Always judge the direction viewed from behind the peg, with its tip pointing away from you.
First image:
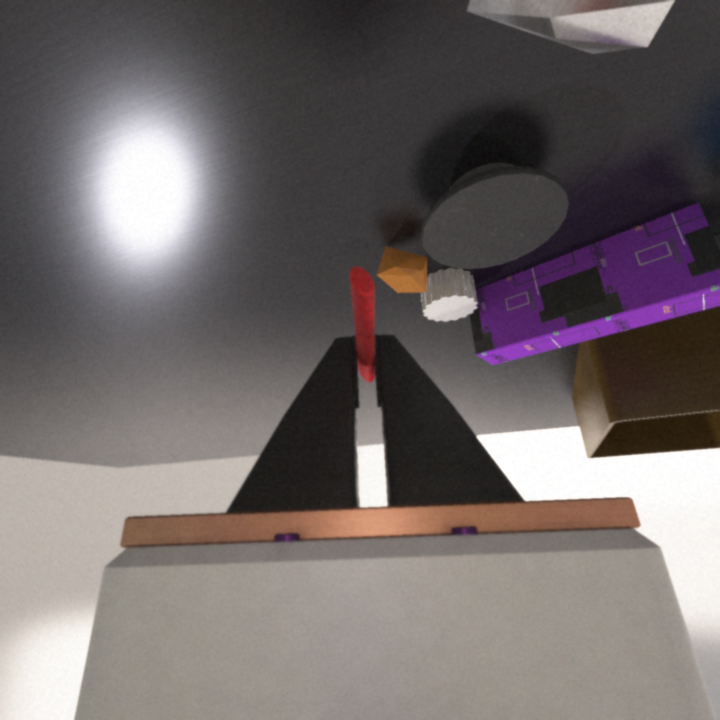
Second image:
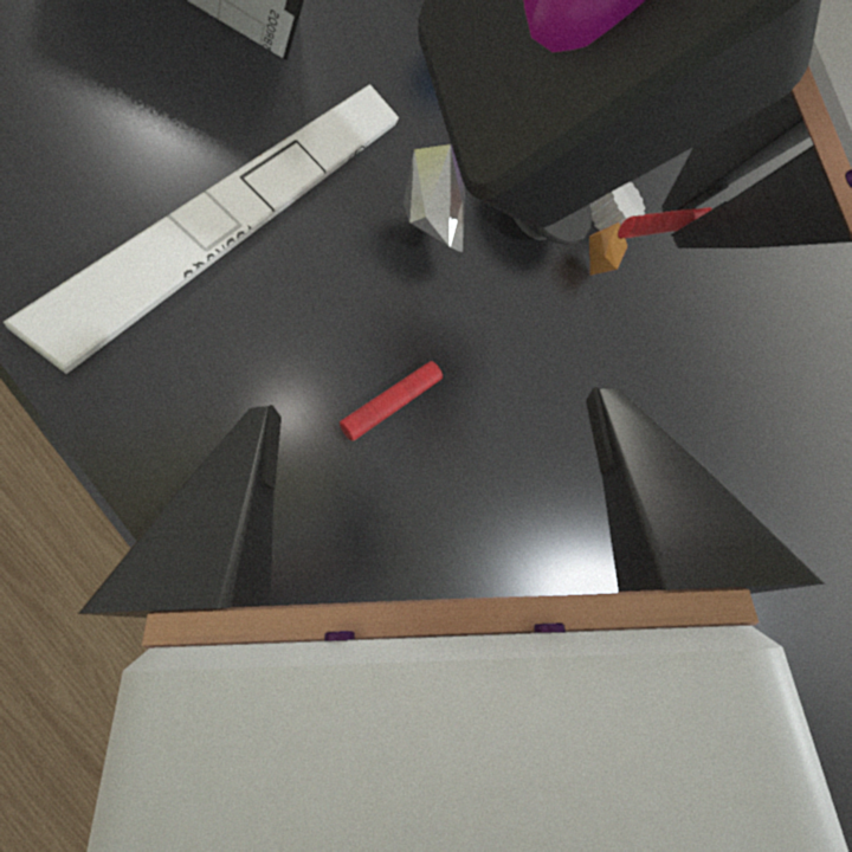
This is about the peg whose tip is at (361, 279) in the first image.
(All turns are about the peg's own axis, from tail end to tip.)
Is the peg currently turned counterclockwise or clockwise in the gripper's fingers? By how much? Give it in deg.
21 degrees clockwise
